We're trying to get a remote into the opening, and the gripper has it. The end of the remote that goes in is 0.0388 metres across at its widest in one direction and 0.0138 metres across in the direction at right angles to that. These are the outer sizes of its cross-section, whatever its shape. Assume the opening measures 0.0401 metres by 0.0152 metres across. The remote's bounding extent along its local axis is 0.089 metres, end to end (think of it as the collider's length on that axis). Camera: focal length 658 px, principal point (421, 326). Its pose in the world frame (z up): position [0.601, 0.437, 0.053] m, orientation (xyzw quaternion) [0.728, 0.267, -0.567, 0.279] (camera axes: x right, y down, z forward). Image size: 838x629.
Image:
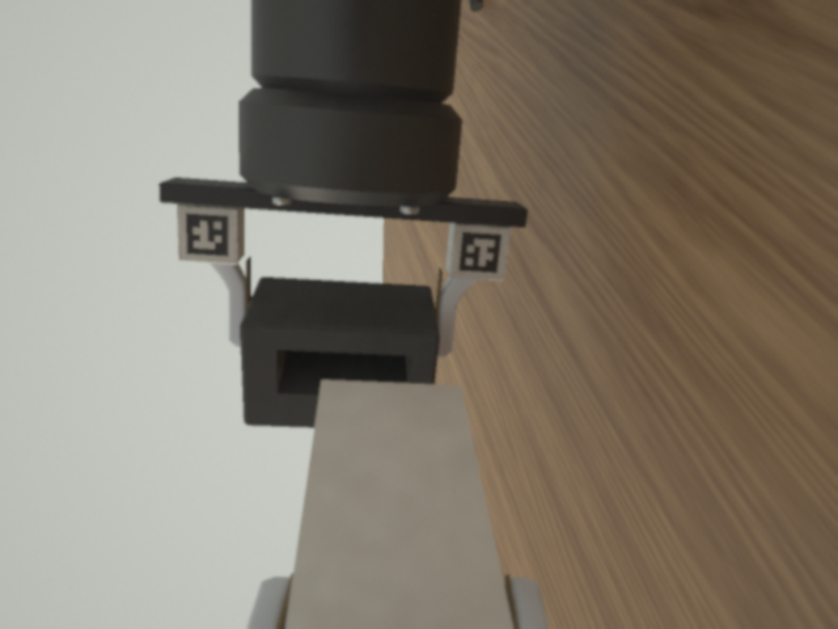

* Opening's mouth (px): (344, 374)
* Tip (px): (390, 403)
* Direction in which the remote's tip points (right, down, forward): [-0.06, -0.45, 0.89]
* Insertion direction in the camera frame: [-0.06, -0.45, 0.89]
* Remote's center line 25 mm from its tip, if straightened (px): (392, 458)
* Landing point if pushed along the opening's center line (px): (389, 376)

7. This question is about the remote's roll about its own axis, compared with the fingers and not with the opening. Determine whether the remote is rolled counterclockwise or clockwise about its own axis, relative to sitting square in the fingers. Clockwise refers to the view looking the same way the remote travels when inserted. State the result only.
Clockwise

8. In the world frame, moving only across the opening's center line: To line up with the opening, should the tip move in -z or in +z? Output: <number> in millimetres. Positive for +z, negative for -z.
13

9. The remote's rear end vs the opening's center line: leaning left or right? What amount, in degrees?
0.0°

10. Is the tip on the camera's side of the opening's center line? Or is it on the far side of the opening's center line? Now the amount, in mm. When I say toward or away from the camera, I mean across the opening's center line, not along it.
0 mm

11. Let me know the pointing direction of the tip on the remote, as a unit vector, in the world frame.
[-0.93, -0.32, -0.17]

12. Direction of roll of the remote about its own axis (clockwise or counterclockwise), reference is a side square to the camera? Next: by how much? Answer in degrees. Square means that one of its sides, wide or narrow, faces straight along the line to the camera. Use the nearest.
5.2° clockwise

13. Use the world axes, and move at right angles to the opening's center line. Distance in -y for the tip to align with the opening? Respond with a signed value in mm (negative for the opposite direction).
0

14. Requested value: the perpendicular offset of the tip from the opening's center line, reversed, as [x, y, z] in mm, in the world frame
[-2.6, 0.4, 13.4]
